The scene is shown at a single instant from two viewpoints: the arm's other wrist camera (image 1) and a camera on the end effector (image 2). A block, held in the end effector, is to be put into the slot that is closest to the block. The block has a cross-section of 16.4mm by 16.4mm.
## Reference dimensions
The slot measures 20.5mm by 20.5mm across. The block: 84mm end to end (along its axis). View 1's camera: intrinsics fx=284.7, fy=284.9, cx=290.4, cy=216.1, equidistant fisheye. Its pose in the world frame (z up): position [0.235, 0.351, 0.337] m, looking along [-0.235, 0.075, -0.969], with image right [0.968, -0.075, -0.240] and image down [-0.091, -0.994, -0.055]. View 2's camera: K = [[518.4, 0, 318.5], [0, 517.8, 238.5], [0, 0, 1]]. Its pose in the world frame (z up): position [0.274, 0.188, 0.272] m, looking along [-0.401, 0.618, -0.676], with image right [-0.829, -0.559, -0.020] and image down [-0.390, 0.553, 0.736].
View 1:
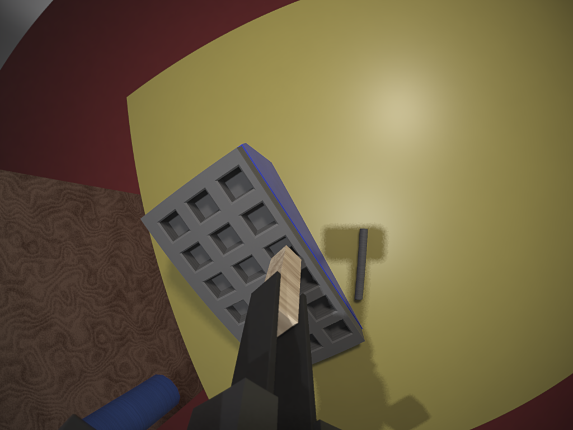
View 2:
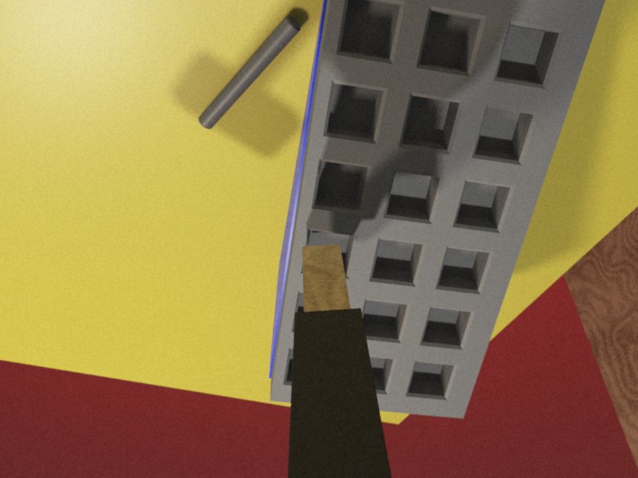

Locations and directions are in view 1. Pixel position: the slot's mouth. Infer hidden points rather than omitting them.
[281, 252]
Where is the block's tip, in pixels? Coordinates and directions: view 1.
[286, 258]
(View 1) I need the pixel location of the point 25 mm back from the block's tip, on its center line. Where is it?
[283, 272]
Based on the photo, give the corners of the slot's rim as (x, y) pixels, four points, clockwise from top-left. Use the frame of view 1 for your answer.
[263, 249], [285, 236], [298, 256], [277, 268]
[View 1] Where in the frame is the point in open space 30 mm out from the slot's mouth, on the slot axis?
[278, 270]
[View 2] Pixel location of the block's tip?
[322, 260]
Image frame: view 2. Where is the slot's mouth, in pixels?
[329, 254]
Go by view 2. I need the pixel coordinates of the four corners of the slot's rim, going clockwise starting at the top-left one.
[310, 231], [354, 237], [346, 276], [304, 271]
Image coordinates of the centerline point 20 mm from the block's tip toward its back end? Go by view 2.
[324, 284]
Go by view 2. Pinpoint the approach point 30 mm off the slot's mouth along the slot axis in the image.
[333, 285]
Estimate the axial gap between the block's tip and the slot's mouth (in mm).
11.7
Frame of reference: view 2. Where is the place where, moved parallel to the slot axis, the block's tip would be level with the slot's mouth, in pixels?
[320, 249]
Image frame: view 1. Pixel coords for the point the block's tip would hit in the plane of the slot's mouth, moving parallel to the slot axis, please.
[286, 252]
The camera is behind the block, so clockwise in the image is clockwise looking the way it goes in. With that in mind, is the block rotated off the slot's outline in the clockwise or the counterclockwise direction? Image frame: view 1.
It's rotated off in the counterclockwise direction.
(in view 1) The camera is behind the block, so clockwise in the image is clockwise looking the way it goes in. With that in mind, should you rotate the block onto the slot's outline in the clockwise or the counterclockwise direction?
Rotate it in the clockwise direction.
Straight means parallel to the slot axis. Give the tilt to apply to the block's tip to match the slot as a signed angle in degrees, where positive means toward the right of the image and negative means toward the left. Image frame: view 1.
-1.9°
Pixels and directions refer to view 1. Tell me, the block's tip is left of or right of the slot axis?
right
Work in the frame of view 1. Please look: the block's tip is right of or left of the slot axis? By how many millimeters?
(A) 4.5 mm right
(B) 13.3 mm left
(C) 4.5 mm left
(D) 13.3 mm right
A
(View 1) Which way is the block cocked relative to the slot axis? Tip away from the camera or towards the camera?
away
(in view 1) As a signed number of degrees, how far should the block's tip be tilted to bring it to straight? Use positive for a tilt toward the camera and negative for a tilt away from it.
+2.5°
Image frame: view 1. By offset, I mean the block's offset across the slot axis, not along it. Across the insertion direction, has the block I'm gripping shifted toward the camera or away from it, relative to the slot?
It has shifted toward the camera.
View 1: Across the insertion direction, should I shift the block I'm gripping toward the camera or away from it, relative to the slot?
I should shift it away from the camera.
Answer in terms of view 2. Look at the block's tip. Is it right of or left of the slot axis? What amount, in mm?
3.6 mm left
